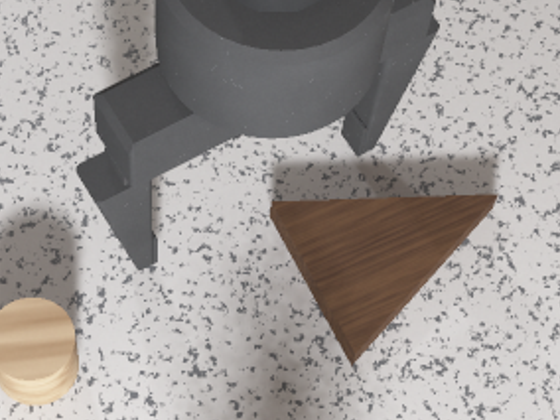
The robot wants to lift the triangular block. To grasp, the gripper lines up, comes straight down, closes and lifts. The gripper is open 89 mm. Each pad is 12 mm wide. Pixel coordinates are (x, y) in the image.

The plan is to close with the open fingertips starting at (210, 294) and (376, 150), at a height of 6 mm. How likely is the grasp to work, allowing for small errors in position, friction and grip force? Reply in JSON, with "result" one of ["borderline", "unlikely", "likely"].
{"result": "borderline"}
